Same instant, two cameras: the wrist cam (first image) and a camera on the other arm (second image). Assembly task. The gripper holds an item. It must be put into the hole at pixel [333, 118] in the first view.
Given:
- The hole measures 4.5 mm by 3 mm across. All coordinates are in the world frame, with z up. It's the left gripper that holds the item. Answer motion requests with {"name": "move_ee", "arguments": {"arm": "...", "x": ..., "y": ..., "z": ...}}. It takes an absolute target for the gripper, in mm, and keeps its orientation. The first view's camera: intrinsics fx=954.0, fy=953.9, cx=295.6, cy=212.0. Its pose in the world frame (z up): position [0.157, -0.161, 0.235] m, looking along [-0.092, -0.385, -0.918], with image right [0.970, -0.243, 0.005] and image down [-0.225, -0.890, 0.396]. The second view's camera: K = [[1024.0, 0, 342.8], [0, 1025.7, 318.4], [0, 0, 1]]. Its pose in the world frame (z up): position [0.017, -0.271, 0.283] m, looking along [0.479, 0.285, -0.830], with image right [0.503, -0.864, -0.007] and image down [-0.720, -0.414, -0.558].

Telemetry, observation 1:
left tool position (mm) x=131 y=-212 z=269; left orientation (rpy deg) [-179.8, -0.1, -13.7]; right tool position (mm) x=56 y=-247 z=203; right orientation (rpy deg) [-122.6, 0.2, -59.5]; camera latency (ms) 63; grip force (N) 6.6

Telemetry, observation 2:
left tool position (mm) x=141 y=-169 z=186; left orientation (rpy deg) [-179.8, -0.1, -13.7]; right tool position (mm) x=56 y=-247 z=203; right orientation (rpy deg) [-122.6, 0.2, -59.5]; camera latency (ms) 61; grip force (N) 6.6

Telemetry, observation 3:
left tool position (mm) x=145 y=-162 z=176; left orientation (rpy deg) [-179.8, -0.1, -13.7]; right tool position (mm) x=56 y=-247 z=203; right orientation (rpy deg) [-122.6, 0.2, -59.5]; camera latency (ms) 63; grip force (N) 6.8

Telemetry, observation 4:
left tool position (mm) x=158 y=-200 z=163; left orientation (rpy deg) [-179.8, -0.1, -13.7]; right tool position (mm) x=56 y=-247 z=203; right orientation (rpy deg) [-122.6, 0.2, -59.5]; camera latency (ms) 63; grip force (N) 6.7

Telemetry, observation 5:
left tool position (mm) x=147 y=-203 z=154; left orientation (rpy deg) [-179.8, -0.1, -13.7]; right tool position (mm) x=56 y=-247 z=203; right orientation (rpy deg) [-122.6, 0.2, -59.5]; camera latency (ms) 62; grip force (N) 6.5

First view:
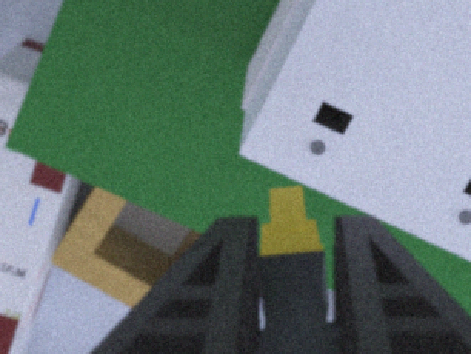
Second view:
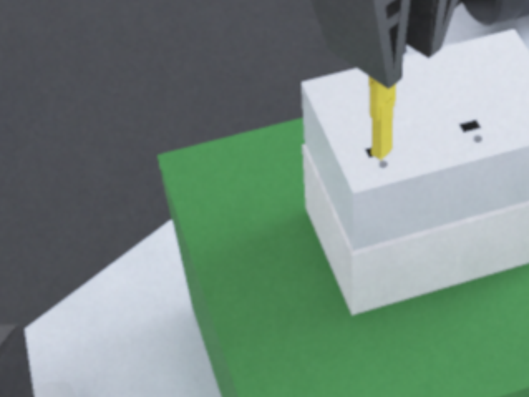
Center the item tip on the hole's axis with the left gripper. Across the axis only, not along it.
{"name": "move_ee", "arguments": {"arm": "left", "x": 154, "y": -198, "z": 154}}
